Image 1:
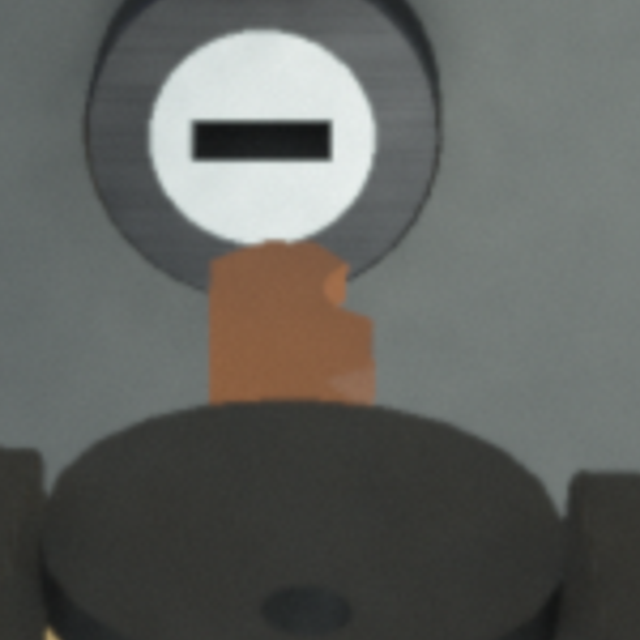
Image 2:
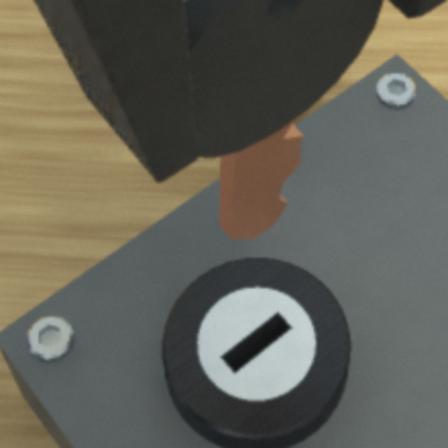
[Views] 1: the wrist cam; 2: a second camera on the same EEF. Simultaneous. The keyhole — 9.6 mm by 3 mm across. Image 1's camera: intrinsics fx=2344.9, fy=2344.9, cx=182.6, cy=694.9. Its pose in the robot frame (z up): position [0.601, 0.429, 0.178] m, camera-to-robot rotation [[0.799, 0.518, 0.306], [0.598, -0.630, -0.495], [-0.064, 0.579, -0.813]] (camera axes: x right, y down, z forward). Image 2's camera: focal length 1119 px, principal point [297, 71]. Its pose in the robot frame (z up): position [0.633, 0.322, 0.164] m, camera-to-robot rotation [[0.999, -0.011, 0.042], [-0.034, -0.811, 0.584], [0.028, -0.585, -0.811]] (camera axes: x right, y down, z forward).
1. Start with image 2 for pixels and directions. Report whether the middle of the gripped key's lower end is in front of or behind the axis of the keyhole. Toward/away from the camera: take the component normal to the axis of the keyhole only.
behind
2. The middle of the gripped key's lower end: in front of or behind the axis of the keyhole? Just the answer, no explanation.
behind
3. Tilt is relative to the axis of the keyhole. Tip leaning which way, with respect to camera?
Toward the camera.
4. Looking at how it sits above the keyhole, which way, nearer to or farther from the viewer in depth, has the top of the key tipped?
Away from the viewer
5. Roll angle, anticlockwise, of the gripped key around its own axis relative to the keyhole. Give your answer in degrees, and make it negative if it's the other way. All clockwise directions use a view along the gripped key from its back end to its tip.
-2
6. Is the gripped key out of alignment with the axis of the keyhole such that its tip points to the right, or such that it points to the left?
left
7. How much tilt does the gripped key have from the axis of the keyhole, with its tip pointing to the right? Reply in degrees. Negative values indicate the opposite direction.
-2
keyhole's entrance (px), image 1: [261, 140]
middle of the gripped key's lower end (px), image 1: [287, 258]
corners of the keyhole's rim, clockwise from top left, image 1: [189, 119], [333, 119], [333, 161], [191, 161]
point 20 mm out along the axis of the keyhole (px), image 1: [249, 269]
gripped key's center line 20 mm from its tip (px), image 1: [295, 427]
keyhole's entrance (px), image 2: [256, 342]
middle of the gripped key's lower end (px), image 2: [257, 224]
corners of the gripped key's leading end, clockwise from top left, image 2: [241, 223], [260, 211], [273, 225], [254, 238]
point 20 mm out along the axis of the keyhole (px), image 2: [256, 272]
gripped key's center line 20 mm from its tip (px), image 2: [265, 121]
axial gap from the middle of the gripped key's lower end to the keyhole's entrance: 24.4 mm
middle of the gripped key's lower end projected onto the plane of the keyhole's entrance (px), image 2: [257, 315]
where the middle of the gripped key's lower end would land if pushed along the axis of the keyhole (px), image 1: [297, 100]
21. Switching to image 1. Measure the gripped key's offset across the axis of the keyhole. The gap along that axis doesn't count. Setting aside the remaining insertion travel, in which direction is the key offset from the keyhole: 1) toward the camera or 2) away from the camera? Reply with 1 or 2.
1
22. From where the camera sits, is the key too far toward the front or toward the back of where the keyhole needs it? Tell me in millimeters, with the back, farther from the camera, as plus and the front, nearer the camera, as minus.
-2.9 mm
